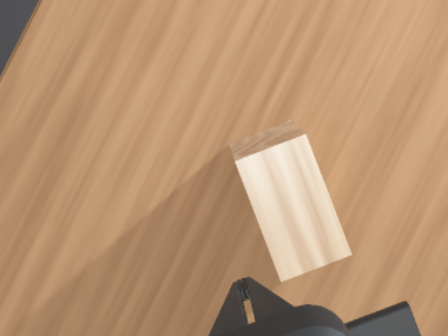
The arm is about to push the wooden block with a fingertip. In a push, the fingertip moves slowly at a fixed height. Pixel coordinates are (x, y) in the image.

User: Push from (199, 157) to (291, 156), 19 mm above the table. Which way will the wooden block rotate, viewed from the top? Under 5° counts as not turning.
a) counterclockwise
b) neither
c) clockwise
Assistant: c
